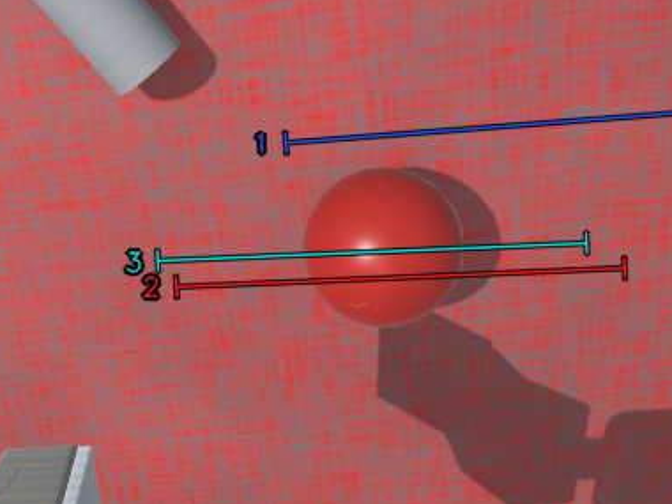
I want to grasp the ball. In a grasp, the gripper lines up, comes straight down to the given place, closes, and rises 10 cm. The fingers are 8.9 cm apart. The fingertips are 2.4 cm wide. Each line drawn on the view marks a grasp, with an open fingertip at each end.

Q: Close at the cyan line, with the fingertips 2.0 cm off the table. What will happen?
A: It's held firmly, and lifts cleanly.
